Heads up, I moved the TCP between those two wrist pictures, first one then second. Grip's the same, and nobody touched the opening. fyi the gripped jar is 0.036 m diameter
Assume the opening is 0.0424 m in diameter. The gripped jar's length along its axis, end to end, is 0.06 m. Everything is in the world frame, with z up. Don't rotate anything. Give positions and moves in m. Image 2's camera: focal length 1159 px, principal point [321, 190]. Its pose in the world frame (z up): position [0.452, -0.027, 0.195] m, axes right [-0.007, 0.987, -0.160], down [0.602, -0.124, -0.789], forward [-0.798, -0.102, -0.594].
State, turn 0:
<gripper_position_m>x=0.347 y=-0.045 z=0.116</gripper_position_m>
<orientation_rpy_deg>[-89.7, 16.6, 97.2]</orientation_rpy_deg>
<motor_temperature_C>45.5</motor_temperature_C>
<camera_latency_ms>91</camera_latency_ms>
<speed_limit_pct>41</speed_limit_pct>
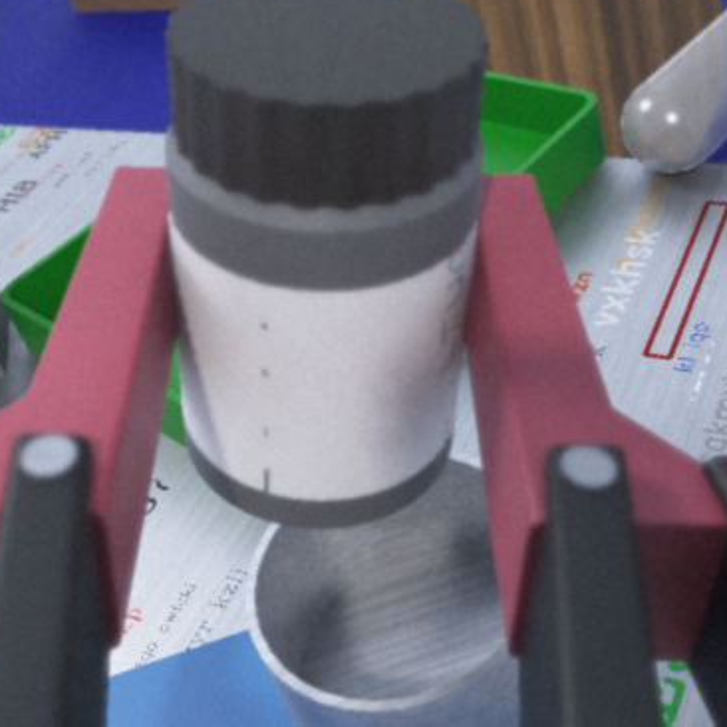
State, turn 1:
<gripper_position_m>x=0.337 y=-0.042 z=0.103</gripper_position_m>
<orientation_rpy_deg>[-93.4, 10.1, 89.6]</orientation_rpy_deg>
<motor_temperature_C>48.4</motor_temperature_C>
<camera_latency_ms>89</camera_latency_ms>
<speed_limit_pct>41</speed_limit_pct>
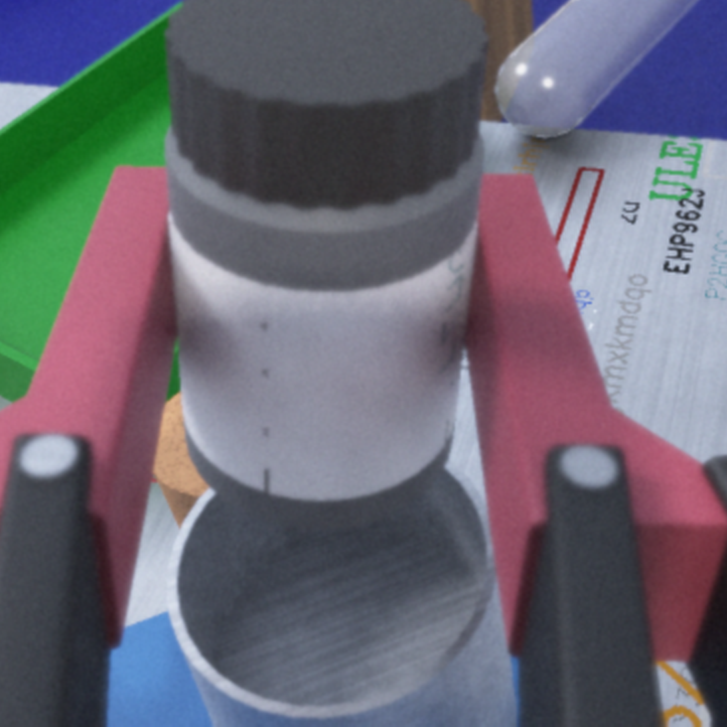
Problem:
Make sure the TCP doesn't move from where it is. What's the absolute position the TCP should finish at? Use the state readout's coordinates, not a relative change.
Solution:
x=0.337 y=-0.042 z=0.103

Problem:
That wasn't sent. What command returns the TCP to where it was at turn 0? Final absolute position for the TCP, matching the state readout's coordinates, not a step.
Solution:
x=0.347 y=-0.045 z=0.116
